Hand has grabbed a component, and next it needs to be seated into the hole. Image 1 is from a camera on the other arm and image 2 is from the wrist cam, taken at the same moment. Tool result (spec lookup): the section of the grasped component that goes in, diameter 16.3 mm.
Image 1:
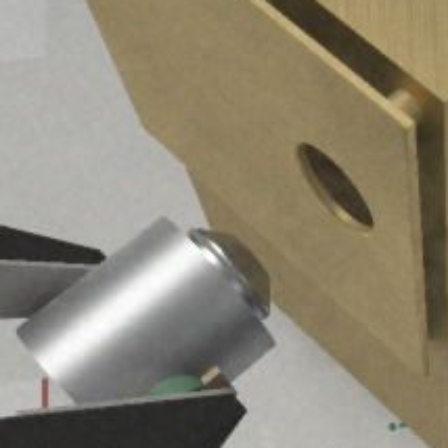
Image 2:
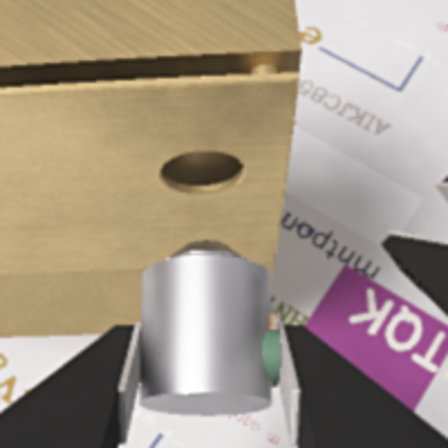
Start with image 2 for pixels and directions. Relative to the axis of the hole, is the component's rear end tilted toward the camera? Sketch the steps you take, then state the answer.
If it were straight, the component would be seen about 65° from end-on
It's seen about 70° from end-on
Its rear end leans 70 - 65 = 5° away from the camera, so its tip points toward the camera
Answer: No
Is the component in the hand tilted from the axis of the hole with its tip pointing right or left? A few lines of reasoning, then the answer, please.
Tip at (206,247)
30 mm back along its center line: (205,403)
If it were straight, that would be at (213,399)
The difference has a component of 8.6 px left
At about 5.56 px/mm, that's 8.6 / 5.56 = 1.5 mm
Its rear end leans asin(1.5 / 30) = 3° that way, so its tip points right
Answer: Right
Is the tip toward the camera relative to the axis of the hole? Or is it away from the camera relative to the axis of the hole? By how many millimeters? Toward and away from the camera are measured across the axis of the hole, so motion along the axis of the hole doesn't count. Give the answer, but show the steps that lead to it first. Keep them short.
Image 2: tip at (206,247), hole at (202,173)
Image 1: tip at (250,256), hole at (334,190)
Let g be the gap along the axis, d the offset away from image 2's camera, and s the offset to the right in image 2
s ≈ 0.0 mm
In image 2 it looks 14.2 mm out along the axis: 0.87 g + 0.5 d = 14.2
In image 1 it looks 0.0 mm across the axis (down is positive): 0.51 d + 0.86 s = 0.0
Solving: g = 16.3 mm, d = 0.0 mm
Answer: 0.0 mm
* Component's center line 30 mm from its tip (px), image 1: (81,393)
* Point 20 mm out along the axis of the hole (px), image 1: (231,272)
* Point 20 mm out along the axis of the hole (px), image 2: (207,265)
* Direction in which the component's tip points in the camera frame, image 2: [0.03, -0.93, 0.36]
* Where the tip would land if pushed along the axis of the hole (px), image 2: (202,173)
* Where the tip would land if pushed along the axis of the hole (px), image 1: (334,190)
